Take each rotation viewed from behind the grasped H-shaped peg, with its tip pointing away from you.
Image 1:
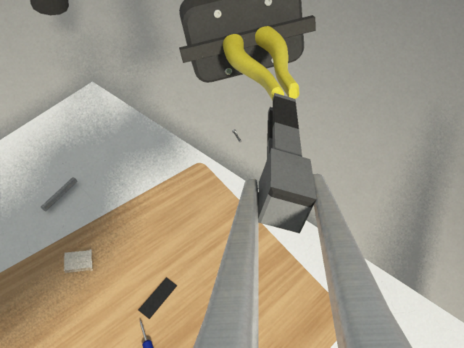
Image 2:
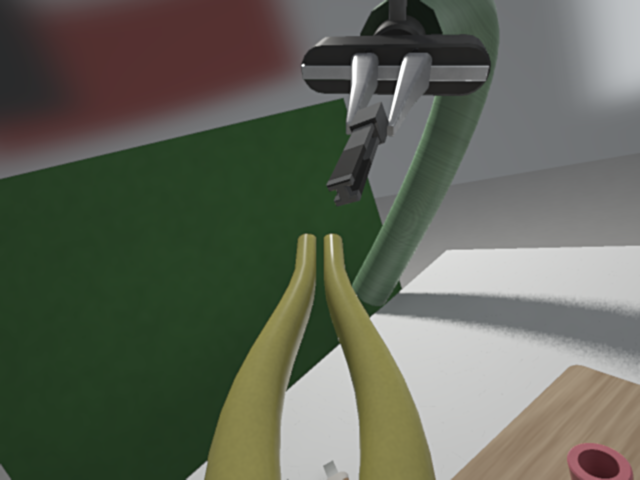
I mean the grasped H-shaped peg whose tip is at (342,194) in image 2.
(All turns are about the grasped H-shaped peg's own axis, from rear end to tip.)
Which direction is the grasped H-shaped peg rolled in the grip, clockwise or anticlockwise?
clockwise

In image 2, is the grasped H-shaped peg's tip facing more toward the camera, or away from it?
toward

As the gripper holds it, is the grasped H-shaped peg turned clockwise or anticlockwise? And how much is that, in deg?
23 deg clockwise
